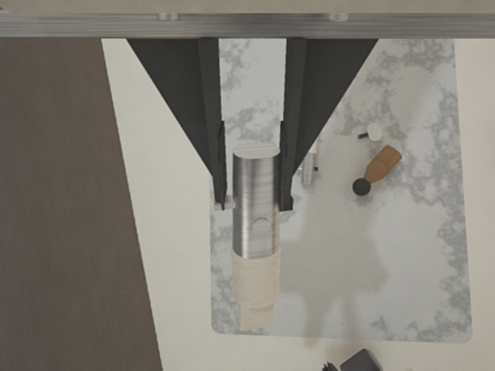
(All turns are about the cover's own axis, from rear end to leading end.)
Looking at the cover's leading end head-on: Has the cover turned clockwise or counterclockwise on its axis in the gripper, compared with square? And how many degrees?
13° clockwise

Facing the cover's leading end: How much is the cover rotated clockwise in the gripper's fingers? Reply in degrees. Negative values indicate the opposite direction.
13

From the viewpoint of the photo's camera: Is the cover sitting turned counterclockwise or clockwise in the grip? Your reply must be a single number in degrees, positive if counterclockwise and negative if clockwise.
13
